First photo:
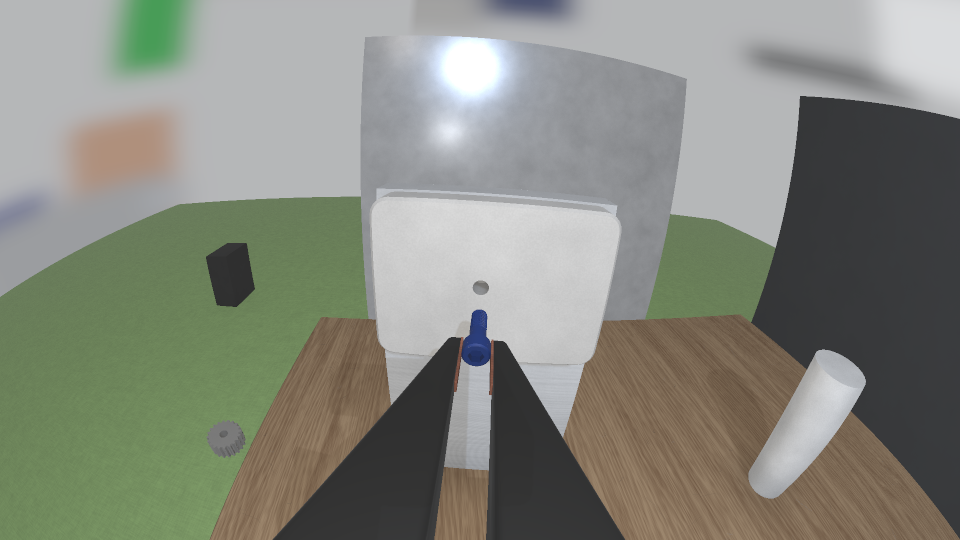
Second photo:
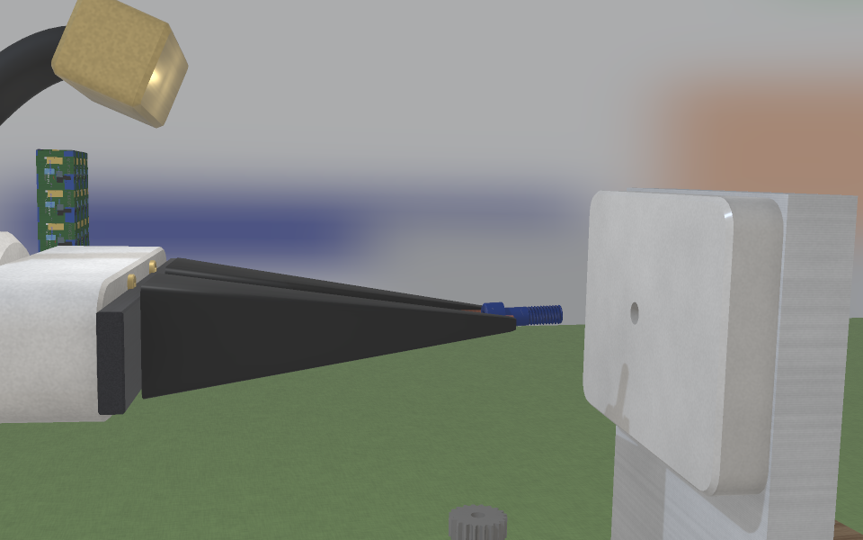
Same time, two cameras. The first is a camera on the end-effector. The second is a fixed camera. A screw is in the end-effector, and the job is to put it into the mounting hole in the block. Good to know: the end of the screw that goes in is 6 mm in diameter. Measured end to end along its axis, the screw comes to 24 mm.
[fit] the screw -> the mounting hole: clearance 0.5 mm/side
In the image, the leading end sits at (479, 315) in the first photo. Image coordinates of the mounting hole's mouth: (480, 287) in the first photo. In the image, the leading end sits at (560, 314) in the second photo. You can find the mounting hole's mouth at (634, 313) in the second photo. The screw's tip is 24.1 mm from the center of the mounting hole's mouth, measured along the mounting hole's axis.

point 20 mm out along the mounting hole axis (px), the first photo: (478, 309)
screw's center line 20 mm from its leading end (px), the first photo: (476, 348)
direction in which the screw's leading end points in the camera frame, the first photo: [0.05, -0.42, 0.91]
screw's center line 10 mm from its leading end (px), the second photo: (528, 315)
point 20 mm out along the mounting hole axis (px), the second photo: (572, 313)
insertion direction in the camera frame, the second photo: [0.99, 0.01, 0.14]
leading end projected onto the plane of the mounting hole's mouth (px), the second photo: (635, 314)
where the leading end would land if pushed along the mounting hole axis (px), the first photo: (481, 288)
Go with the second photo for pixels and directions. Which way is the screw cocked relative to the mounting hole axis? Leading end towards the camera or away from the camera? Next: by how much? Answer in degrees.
towards, 1°
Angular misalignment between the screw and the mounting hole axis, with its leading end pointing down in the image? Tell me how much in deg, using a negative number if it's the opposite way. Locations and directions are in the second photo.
-3
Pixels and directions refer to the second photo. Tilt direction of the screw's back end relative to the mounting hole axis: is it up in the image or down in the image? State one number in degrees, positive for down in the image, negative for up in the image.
3
